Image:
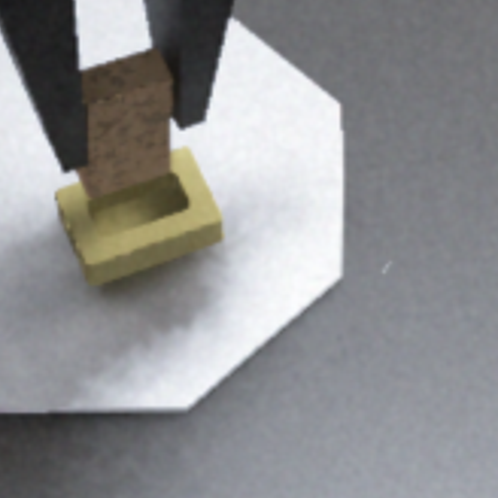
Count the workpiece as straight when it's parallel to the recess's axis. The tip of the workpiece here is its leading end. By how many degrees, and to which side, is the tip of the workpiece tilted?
4° to the left
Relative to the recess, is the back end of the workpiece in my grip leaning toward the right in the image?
Yes
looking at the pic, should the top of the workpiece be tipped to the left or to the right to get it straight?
left
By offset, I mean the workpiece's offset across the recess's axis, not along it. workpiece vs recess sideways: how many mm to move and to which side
2.5 mm, right
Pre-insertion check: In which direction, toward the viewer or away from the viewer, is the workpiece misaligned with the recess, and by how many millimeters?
Away from the viewer, 5.1 mm
